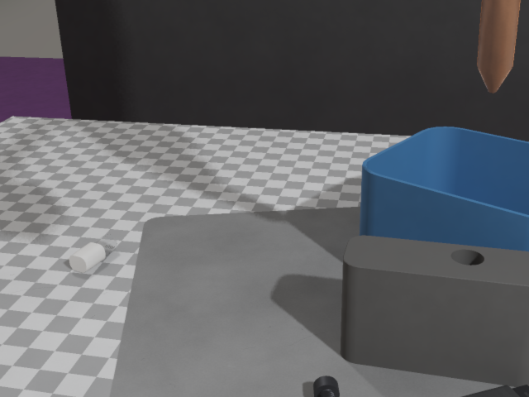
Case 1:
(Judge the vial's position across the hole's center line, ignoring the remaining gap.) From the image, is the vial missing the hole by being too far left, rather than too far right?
No

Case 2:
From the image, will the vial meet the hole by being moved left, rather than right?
Yes

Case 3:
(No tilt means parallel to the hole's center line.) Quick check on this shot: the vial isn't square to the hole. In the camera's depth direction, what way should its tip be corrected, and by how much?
Toward the camera, 19°

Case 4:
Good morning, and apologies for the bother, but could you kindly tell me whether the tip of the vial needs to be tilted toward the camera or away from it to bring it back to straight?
Toward

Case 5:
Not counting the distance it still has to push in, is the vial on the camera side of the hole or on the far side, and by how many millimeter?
On the far side, 3 mm.

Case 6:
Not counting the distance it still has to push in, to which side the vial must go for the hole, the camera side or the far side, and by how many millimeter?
To the camera side, 3 mm.
